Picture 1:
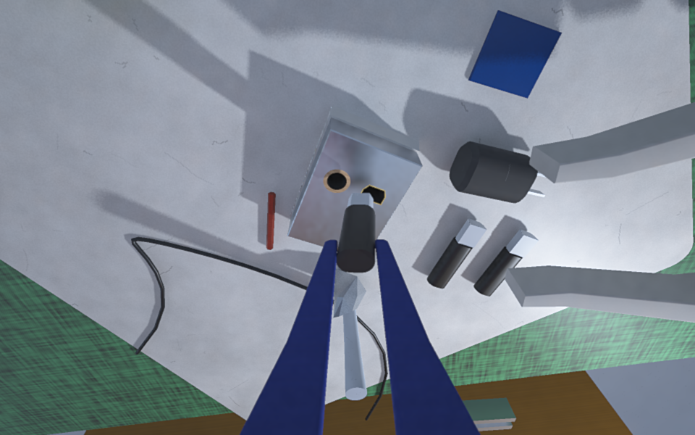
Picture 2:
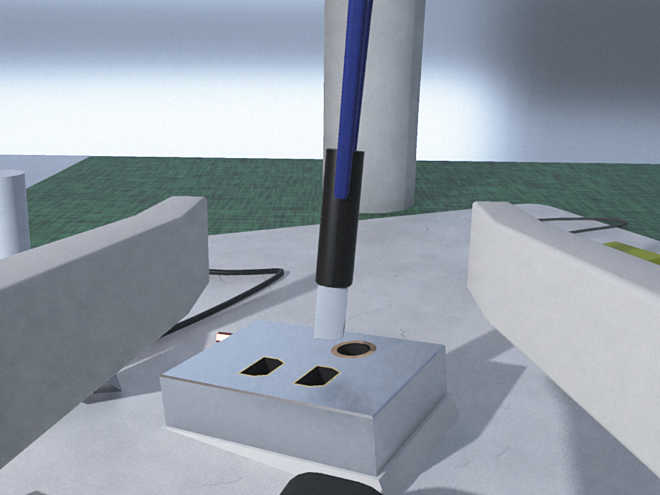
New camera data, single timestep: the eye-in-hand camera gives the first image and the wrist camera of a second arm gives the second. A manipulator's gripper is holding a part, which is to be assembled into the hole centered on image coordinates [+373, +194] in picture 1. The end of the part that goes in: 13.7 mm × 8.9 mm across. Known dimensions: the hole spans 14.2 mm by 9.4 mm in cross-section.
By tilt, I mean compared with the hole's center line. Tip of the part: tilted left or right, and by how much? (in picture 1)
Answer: Right by 4°
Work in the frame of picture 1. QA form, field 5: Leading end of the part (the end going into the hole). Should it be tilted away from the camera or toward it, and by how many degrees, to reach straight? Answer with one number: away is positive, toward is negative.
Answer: -9°
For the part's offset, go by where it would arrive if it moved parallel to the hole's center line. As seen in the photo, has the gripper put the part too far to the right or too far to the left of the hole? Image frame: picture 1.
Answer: It has put it too far to the left.
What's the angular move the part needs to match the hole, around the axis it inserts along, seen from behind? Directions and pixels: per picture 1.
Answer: 24 degrees clockwise
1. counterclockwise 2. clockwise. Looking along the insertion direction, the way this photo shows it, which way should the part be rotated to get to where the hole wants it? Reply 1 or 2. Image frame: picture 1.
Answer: 2
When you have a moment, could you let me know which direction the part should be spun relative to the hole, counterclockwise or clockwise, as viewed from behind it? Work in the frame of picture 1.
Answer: Clockwise
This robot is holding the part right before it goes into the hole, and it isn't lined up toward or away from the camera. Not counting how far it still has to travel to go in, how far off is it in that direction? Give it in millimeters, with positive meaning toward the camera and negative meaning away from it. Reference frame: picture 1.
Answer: +4.4 mm
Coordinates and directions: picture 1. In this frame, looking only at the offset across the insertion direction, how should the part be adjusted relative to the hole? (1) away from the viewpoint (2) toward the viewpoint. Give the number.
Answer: 1
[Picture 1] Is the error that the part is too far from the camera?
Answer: No
